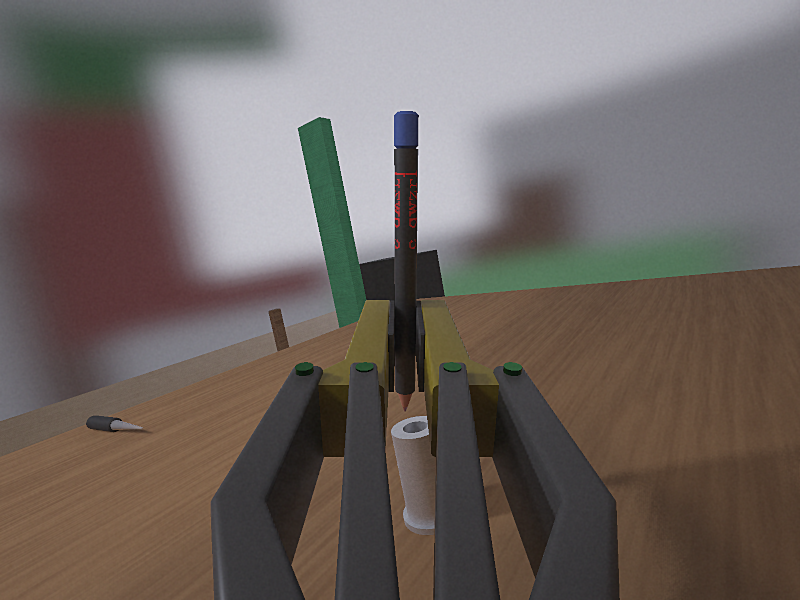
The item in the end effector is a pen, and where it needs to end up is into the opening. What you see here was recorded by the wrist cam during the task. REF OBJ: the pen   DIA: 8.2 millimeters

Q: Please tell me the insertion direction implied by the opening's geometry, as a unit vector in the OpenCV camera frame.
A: [0.18, 0.97, 0.13]

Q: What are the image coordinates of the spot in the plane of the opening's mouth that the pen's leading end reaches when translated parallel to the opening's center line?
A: [409, 432]

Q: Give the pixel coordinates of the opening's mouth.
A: [415, 426]

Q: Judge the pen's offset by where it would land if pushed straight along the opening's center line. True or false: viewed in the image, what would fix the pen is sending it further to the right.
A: True

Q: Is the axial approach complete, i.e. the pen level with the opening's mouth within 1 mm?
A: no

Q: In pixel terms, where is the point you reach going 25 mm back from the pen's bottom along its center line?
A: [405, 356]

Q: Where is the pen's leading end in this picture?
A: [405, 410]

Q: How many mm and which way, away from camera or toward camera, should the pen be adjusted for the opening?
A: 4 mm away from the camera.

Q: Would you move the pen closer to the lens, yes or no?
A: No

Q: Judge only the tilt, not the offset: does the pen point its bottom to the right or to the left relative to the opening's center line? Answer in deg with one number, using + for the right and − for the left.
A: -10

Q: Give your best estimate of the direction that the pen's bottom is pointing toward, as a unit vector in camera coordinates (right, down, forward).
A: [0.00, 0.95, 0.32]

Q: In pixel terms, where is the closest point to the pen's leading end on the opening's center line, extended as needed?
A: [411, 405]

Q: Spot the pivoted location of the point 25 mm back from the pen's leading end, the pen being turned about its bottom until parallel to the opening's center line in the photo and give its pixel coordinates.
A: [393, 353]

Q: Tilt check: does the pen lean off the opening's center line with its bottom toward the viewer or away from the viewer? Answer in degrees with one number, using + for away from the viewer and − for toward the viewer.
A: 12

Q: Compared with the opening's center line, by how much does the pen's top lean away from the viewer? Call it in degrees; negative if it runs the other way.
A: -12
